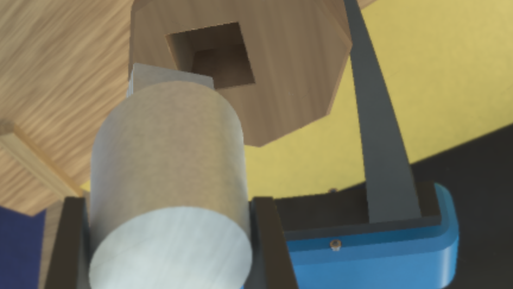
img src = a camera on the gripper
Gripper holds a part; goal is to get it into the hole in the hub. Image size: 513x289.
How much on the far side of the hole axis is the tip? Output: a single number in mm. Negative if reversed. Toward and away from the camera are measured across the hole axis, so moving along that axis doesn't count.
4.1
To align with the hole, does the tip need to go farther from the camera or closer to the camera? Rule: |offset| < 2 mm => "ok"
closer
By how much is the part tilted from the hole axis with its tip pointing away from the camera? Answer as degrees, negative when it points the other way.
2
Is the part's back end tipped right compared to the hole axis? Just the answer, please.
yes
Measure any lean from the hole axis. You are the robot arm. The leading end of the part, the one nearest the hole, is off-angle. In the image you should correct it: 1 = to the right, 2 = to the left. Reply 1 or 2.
1
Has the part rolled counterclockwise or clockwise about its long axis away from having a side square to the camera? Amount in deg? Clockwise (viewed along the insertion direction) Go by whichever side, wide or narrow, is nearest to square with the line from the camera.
15° clockwise
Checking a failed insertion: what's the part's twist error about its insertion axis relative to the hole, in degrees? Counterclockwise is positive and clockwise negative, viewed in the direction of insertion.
-32°
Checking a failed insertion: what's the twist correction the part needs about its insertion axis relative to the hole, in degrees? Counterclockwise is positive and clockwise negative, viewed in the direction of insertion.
32°
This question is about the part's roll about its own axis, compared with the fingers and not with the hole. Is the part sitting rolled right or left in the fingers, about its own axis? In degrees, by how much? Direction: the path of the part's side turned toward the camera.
13° right
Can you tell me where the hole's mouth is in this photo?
[210, 59]
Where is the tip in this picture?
[164, 98]
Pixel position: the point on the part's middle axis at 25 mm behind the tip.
[166, 169]
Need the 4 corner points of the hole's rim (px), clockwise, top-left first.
[164, 35], [237, 22], [255, 83], [186, 94]
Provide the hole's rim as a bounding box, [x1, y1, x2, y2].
[164, 22, 255, 94]
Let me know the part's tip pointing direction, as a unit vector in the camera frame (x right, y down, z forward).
[0.00, -0.70, 0.72]
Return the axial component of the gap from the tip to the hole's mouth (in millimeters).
15.3
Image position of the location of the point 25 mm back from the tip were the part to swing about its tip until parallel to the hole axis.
[146, 168]
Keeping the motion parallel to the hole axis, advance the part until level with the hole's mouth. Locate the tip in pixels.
[173, 64]
